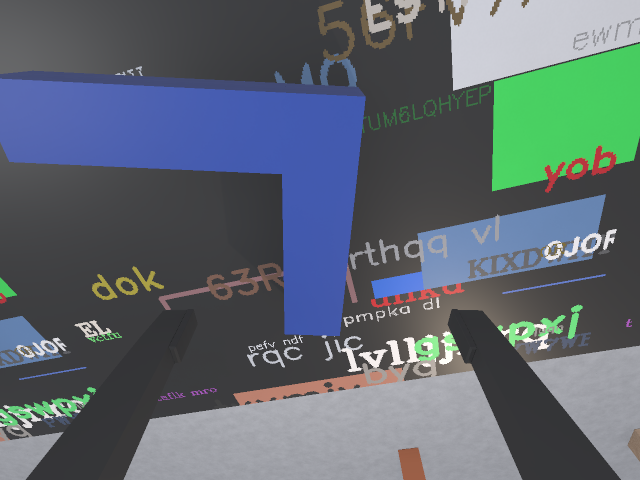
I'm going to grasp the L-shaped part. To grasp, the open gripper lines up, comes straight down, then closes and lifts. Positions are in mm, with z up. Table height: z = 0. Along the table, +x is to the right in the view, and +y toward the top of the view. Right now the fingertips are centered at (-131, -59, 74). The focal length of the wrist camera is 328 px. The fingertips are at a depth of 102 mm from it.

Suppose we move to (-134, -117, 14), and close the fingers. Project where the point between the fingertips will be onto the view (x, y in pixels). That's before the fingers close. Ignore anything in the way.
(316, 315)

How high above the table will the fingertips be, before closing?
14 mm

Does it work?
Yes.

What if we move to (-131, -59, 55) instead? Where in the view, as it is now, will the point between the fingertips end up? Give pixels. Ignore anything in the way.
(322, 279)

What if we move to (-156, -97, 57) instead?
(260, 353)

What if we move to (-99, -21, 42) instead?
(417, 165)

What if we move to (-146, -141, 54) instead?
(290, 407)
